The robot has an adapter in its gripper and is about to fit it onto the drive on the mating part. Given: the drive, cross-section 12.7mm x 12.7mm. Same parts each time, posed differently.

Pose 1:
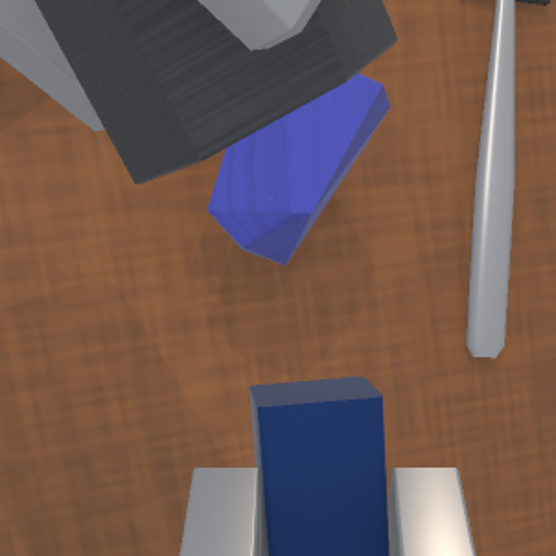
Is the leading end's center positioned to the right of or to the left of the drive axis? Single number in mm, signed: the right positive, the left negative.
-3
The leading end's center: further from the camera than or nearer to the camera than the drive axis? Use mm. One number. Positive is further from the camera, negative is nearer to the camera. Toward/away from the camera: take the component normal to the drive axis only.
+2
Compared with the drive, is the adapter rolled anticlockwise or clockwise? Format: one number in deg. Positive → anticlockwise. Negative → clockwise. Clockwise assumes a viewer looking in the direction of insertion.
-3
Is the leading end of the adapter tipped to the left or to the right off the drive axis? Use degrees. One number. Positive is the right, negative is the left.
+23
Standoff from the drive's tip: 27 mm

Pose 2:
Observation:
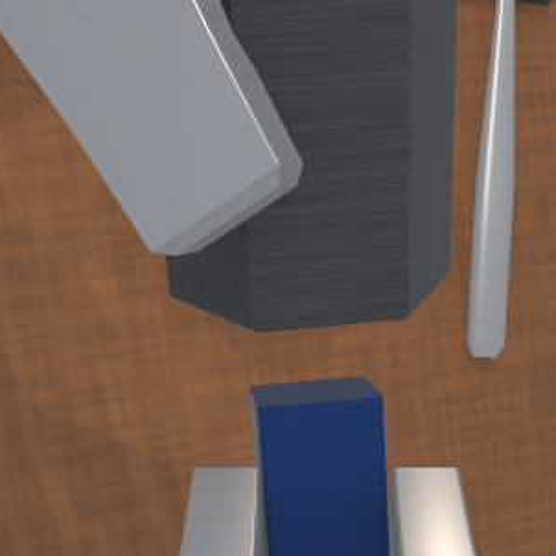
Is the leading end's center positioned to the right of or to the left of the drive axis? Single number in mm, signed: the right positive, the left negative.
0
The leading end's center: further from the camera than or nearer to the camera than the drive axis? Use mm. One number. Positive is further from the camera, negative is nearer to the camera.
+2
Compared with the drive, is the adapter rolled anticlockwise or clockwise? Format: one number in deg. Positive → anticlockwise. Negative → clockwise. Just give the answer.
+1
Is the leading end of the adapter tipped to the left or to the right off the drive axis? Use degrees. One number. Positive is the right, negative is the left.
-1
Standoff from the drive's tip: 10 mm

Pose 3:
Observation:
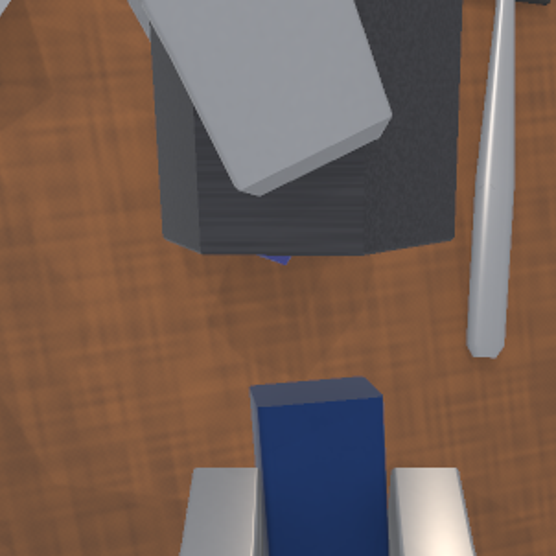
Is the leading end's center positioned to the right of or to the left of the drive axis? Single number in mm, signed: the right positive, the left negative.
0
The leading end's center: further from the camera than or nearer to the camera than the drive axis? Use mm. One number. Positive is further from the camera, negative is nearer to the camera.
-2
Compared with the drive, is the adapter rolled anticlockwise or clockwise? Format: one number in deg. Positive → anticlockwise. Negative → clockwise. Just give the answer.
-17
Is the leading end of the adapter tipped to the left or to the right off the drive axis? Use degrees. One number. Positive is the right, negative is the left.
-3
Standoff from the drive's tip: 15 mm
